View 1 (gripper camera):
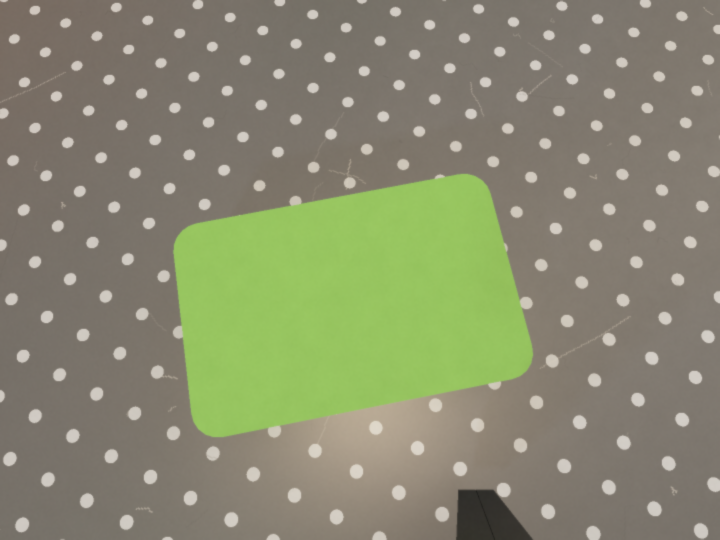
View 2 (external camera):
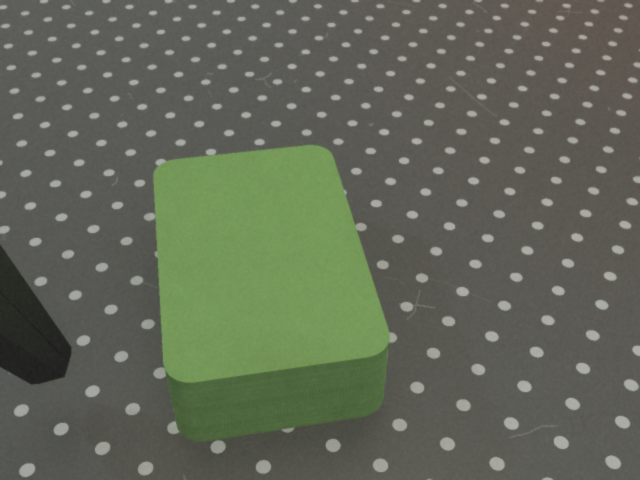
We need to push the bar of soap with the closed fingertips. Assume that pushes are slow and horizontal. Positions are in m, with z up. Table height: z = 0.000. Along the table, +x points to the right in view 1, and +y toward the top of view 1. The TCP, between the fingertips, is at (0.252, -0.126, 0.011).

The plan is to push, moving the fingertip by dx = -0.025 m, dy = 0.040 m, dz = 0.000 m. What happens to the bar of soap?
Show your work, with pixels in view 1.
The push goes from (474, 503) to (370, 340).
In view 1, it goes mostly up.
The center of mass is at (349, 306).
The push's line passes through the center of mass.
Pushing up, through the center of mass, slides it with almost no turn.
Answer: It slides along with almost no turn.
